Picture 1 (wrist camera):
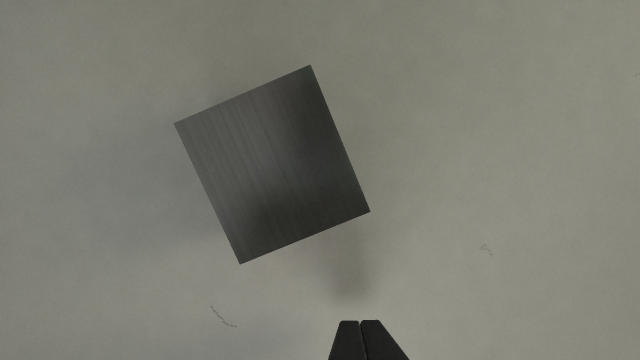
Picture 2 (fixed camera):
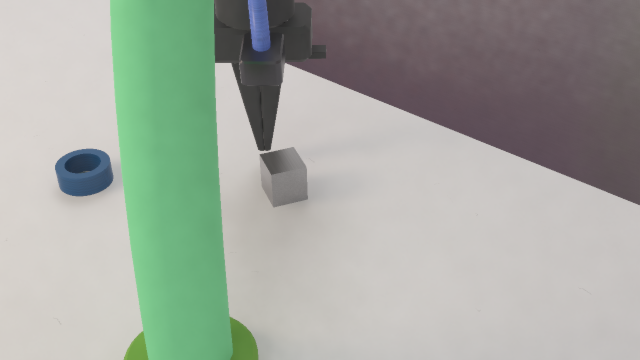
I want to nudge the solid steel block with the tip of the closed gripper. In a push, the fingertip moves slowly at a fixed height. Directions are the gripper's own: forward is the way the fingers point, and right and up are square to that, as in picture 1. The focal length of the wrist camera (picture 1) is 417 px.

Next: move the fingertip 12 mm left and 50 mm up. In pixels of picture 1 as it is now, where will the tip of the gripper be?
(312, 163)

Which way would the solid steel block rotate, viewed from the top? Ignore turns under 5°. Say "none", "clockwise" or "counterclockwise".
counterclockwise

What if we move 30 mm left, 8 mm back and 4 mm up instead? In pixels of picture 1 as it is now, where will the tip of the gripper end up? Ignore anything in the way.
(247, 342)
